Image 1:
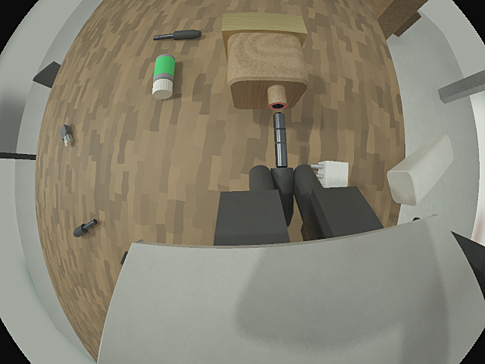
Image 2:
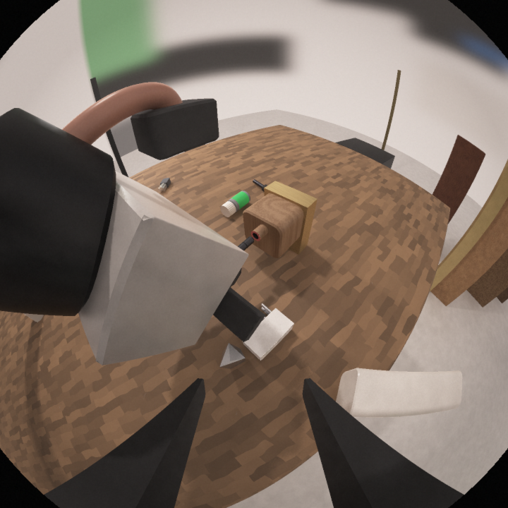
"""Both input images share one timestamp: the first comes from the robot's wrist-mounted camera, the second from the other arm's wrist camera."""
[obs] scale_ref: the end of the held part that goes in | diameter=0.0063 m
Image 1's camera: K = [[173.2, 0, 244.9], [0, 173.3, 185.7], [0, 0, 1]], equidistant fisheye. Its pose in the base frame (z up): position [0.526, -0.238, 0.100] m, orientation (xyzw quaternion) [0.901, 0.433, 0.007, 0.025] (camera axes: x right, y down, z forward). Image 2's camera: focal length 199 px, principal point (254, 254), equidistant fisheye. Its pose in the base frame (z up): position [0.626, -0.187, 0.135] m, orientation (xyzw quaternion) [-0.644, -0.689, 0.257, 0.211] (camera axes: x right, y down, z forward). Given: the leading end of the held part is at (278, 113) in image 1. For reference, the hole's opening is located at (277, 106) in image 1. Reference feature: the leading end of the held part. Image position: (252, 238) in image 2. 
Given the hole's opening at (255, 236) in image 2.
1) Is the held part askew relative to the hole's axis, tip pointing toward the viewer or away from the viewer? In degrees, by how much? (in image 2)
0°
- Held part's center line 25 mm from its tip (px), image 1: (281, 158)
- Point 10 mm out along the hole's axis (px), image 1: (279, 123)
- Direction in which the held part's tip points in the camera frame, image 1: [-0.03, -1.00, -0.05]
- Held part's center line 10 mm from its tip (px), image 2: (244, 245)
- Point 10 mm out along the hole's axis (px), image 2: (247, 242)
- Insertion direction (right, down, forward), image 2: [0.66, -0.60, 0.45]
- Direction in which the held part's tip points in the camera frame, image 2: [0.66, -0.60, 0.45]
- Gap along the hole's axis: 4.6 mm
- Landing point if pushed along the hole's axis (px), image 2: (255, 235)
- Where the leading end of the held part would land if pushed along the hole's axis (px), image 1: (277, 106)
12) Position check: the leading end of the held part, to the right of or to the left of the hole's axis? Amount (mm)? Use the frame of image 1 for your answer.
0.0 mm
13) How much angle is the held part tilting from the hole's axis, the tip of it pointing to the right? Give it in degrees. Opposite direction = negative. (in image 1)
0
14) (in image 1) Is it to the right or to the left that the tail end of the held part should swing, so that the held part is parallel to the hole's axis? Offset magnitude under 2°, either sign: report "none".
none
